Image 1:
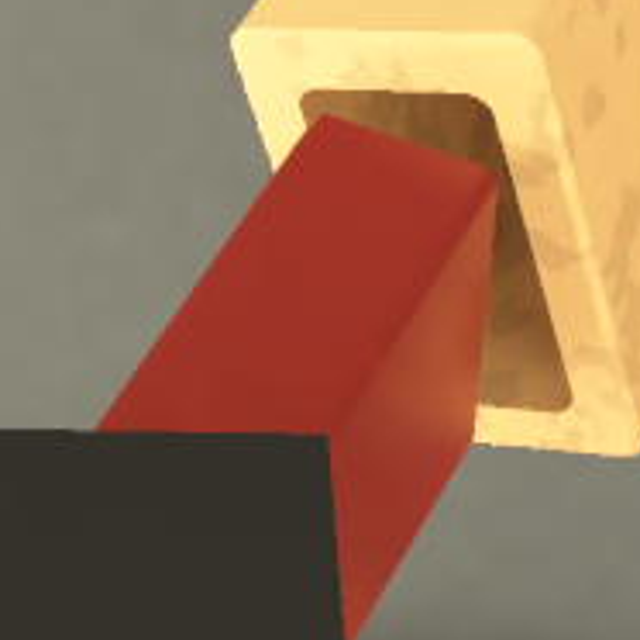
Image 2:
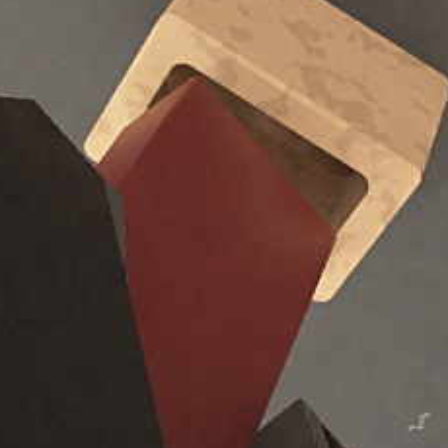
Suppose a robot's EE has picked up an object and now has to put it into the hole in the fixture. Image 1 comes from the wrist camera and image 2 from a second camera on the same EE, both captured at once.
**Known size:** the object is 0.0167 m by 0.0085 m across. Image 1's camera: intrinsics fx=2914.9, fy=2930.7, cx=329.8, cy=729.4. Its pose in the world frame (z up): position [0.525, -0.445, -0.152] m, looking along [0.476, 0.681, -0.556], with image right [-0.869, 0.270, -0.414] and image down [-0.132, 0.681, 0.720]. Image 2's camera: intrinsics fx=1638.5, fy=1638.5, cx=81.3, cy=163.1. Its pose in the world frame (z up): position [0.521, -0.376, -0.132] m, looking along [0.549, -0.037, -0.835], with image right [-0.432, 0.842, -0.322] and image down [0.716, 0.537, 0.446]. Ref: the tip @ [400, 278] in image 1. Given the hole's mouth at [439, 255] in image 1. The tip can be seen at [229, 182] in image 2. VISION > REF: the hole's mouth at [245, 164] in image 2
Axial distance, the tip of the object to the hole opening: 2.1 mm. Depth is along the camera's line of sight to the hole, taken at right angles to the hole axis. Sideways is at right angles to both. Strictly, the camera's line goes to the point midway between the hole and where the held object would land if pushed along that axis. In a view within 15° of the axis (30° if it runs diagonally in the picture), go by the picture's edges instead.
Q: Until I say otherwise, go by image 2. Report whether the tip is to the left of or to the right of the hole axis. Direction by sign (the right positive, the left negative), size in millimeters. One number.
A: -0.4

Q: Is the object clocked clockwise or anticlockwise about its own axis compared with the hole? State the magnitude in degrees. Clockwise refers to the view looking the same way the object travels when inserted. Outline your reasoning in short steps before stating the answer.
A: Across its tip, its midline runs from [162, 106] to [295, 258]
Matched to the hole, that would run from [143, 127] to [316, 238]
So it's rolled about 19° clockwise
Answer: 19 degrees clockwise

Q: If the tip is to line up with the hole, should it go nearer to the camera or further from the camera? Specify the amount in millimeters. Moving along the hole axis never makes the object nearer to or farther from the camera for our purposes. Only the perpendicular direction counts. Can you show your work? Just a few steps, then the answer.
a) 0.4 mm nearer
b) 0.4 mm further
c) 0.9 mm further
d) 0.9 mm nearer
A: Image 2: tip at [229, 182], hole at [245, 164]
Image 1: tip at [400, 278], hole at [439, 255]
Let g be the gap along the axis, d the offset away from image 2's camera, and s the offset to the right in image 2
s ≈ -0.4 mm
In image 2 it looks 1.8 mm out along the axis: 0.51 g + 0.86 d = 1.8
In image 1 it looks 1.7 mm out along the axis: 0.73 g + 0.47 d + 0.49 s = 1.7
Solving: g = 2.0 mm, d = 0.9 mm
Answer: d
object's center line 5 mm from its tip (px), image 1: [353, 352]
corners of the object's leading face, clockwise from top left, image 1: [327, 114], [491, 169], [467, 429], [319, 377]
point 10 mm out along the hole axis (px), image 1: [346, 405]
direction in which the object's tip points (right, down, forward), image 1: [0.42, -0.71, 0.56]
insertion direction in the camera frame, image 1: [0.41, -0.72, 0.56]
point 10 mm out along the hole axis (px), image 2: [212, 226]
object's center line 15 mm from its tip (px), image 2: [173, 282]
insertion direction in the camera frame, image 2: [0.32, -0.45, 0.84]
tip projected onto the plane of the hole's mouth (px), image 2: [236, 170]
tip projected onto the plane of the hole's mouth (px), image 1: [419, 248]
